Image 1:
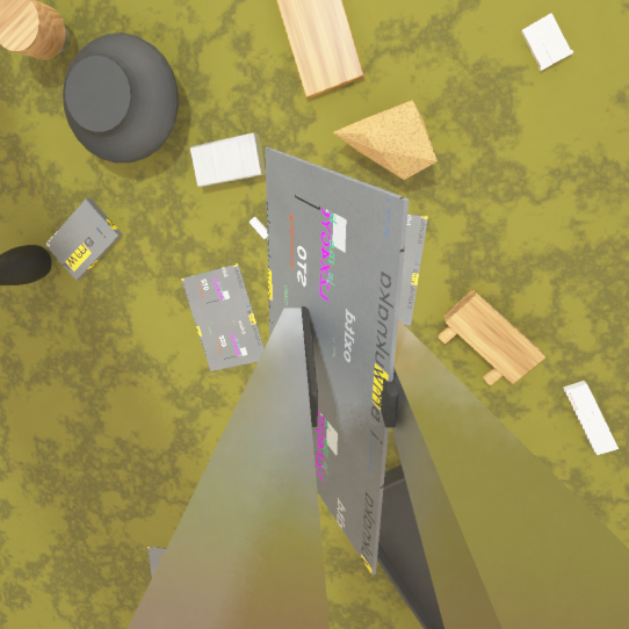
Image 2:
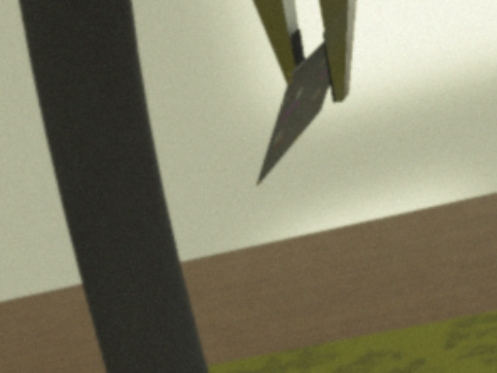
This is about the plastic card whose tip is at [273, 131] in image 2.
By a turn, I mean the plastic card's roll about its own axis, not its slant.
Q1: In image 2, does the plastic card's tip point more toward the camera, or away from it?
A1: Toward
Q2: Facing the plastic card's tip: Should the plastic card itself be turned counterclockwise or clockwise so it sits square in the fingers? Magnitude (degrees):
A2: 25° counterclockwise
